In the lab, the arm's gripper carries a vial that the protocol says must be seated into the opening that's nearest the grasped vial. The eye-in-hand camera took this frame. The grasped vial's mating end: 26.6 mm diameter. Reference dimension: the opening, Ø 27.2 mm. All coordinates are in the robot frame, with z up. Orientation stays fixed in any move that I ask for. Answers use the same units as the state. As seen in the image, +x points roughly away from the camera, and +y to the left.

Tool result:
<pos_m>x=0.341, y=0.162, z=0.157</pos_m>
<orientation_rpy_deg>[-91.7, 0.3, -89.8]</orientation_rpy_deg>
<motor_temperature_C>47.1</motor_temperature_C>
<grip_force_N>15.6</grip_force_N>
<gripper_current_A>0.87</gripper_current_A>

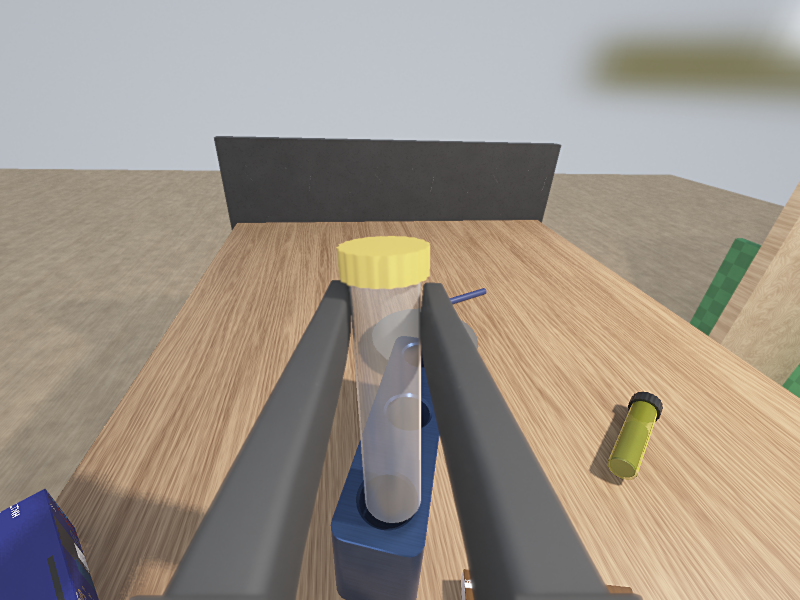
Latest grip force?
15.6 N
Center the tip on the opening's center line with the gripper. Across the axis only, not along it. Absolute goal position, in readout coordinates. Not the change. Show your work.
Now at x=0.341, y=0.162, z=0.157
Move by x=0.002, y=0.003, z=0.000
x: 0.341 + 0.002 = 0.343
y: 0.162 + 0.003 = 0.165
z: 0.157 + 0.000 = 0.157
Final answer: x=0.343, y=0.165, z=0.157
